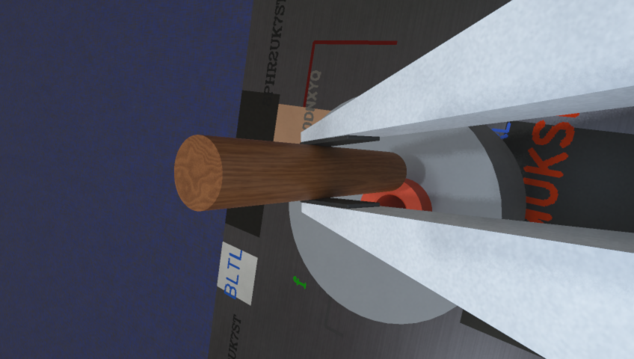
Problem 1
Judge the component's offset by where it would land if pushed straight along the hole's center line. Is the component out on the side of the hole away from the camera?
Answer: No
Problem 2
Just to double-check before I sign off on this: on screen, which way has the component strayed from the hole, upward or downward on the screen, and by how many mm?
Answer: Upward, 18.3 mm
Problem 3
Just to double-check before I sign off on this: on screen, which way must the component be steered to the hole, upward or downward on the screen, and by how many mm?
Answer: Downward, 18.3 mm
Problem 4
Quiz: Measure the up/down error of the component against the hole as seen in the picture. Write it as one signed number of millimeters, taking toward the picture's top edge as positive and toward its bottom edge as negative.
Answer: +18.3 mm
